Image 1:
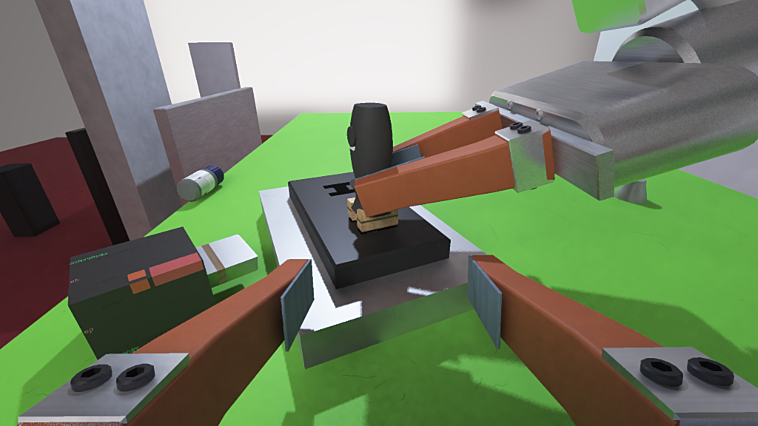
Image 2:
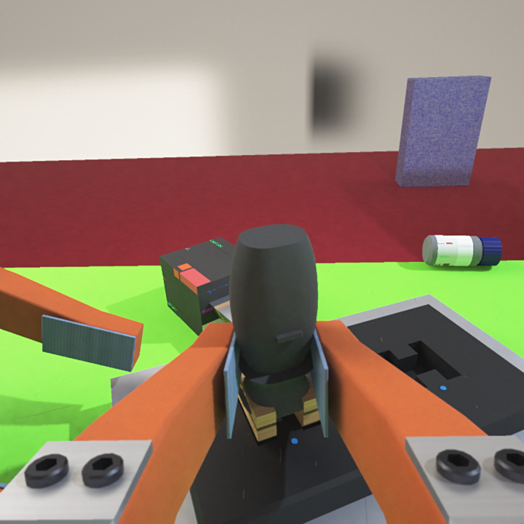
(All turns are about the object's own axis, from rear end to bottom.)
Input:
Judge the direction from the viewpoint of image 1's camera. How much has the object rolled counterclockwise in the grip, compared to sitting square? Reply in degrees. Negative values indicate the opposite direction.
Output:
22

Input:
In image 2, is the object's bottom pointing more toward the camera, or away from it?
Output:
Away
